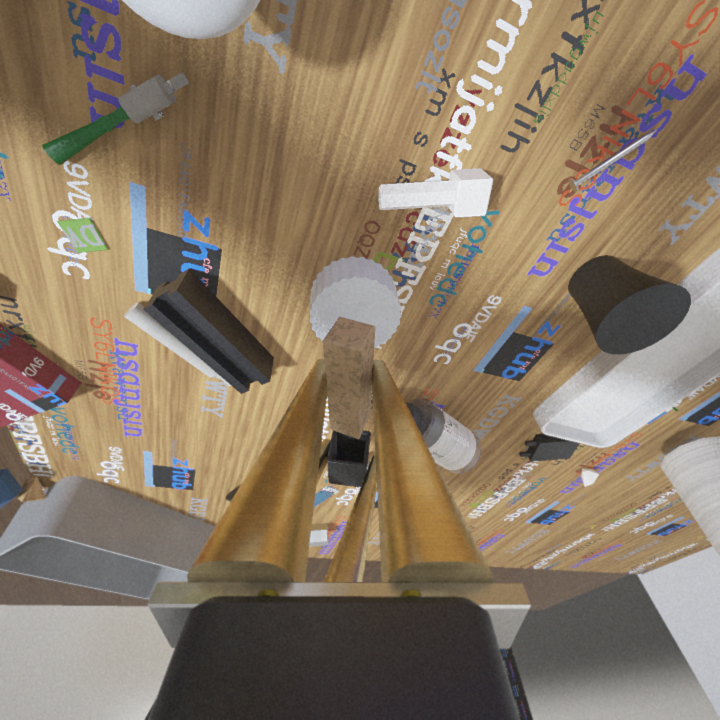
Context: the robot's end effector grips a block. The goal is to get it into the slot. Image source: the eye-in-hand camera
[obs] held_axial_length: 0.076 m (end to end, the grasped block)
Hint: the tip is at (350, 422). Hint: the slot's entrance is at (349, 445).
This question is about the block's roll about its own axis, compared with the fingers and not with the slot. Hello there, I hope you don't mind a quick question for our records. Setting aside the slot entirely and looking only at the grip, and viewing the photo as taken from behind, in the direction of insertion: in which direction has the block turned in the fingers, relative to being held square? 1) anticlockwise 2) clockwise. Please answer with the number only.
2
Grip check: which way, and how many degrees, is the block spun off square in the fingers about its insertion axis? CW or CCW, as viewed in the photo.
CW 22°
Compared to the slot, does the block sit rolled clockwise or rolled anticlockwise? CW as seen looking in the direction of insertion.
Clockwise
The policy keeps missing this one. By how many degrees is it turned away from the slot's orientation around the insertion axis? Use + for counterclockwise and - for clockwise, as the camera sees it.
-15°
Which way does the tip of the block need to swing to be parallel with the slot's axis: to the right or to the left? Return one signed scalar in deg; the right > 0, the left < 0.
-1
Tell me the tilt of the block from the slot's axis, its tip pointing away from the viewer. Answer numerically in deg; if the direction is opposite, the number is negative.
-1
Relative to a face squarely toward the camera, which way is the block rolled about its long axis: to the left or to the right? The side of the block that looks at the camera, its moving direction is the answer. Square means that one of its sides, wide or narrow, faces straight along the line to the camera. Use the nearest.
Left
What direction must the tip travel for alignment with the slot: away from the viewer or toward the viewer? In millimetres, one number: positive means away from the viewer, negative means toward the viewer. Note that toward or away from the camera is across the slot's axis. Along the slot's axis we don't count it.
-2.1
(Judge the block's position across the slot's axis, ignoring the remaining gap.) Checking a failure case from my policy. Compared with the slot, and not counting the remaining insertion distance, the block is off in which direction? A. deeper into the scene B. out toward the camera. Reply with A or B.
A
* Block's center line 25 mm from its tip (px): (350, 398)
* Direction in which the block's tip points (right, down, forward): [-0.01, 0.69, 0.72]
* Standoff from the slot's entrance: 25.5 mm
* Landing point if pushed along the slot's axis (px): (349, 443)
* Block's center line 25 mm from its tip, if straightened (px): (351, 399)
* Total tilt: 2°
